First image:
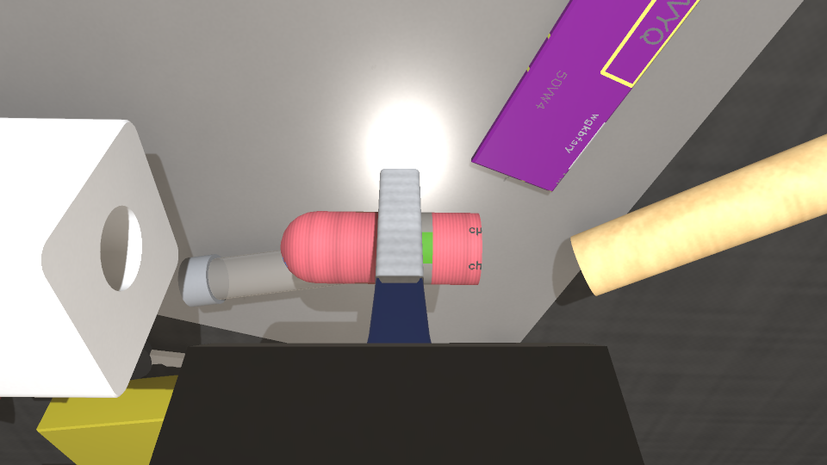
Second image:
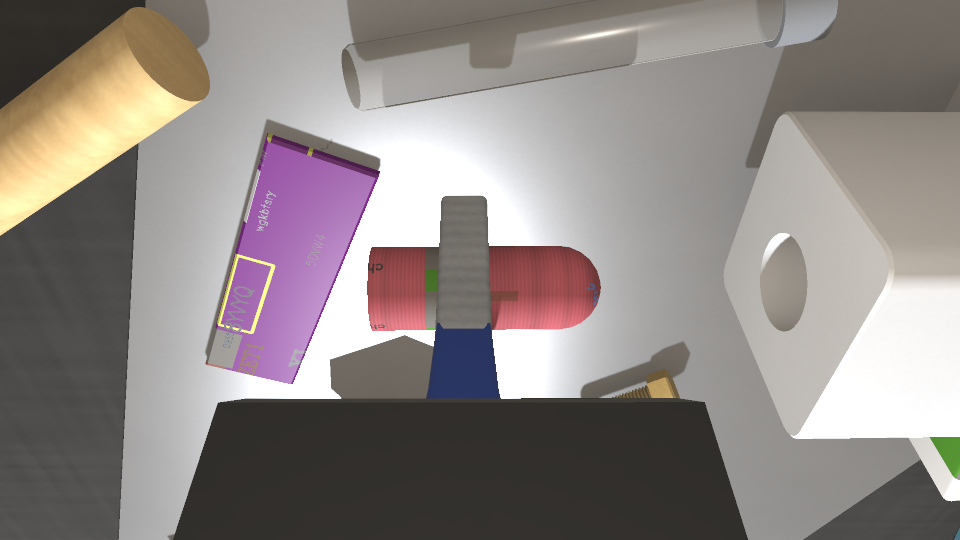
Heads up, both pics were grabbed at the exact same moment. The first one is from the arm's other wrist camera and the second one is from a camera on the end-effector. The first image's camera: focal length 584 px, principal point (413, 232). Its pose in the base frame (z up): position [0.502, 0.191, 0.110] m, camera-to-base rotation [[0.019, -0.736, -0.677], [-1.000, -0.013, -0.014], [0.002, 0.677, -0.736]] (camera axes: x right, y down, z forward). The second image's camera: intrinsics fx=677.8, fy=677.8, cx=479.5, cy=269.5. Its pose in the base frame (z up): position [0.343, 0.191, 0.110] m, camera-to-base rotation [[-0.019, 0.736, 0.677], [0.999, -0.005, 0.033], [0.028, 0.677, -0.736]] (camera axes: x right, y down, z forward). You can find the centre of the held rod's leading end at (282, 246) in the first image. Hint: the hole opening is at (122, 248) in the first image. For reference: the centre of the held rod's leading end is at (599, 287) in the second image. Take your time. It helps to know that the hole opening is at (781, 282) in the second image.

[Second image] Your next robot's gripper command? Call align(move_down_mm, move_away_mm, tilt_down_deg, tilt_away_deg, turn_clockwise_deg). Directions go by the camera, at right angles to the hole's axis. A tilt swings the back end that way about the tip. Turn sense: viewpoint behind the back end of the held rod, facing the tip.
align(-0.7, -0.7, 0, 0, 0)
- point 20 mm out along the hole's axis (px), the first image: (225, 249)
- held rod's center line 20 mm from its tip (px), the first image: (384, 247)
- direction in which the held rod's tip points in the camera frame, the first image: [-1.00, -0.01, -0.01]
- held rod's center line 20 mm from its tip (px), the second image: (481, 288)
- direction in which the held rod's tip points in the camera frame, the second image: [1.00, -0.01, 0.03]
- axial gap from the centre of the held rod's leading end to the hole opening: 31.2 mm
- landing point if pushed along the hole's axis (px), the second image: (780, 286)
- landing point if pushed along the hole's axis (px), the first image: (121, 244)
